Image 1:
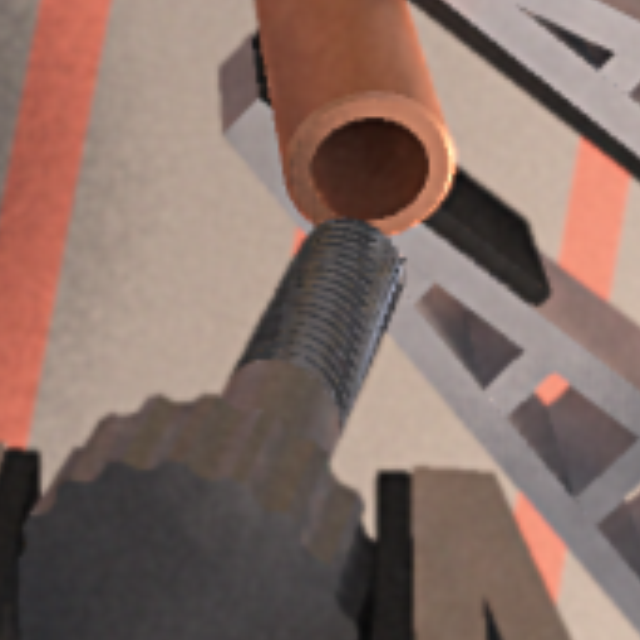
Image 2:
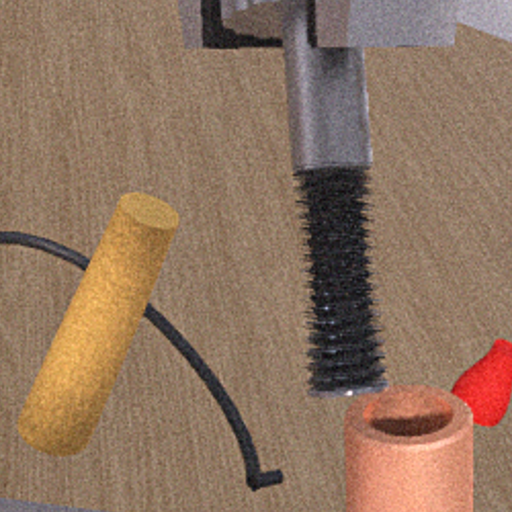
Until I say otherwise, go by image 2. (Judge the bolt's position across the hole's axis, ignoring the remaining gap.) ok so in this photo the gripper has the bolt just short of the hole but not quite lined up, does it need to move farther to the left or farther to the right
farther to the right
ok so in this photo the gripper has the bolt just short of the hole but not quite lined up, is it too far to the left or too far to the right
too far to the left
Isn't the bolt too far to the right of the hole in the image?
No
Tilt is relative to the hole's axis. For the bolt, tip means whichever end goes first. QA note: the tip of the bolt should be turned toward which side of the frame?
Left
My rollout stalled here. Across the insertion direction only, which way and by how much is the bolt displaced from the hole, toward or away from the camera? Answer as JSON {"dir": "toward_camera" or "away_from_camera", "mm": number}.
{"dir": "toward_camera", "mm": 1.9}
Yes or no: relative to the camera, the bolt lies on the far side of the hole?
No
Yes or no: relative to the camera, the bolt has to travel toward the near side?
No
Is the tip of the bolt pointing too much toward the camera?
Yes
